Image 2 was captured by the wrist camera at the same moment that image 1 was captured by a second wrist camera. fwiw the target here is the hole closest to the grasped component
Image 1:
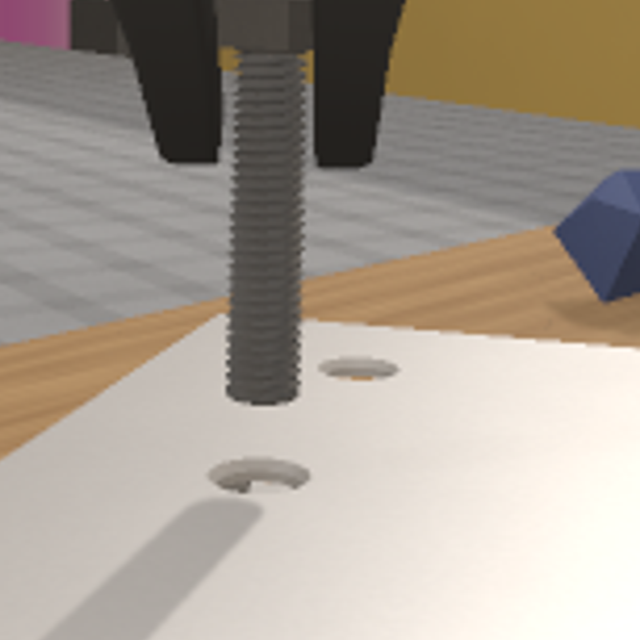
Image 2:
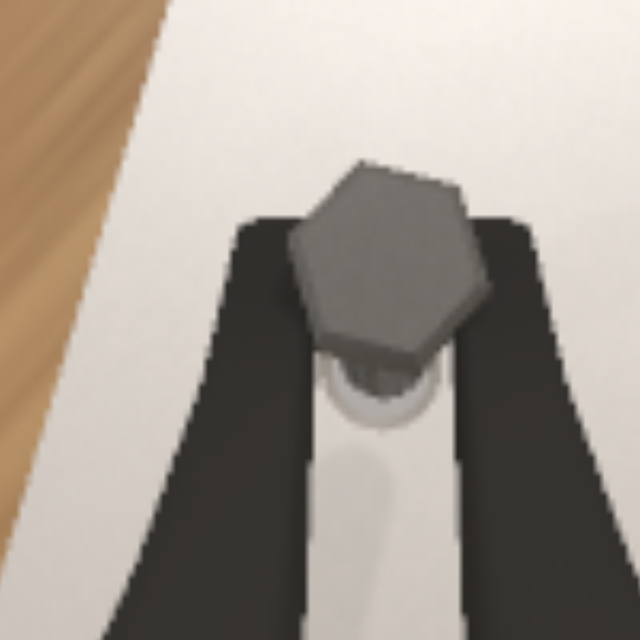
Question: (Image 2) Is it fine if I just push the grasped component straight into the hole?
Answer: Yes. It's lined up and straight, so slide it straight in.
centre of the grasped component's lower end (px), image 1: (262,395)
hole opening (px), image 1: (259,475)
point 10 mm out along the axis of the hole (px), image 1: (261,349)
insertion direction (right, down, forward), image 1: [-0.02, 1.00, 0.06]
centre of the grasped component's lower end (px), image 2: (384,350)
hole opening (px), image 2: (381,364)
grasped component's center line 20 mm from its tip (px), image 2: (386,298)
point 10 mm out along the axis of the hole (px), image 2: (381,342)
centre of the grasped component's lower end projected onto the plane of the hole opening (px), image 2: (384,365)
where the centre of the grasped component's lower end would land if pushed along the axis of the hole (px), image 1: (261,475)
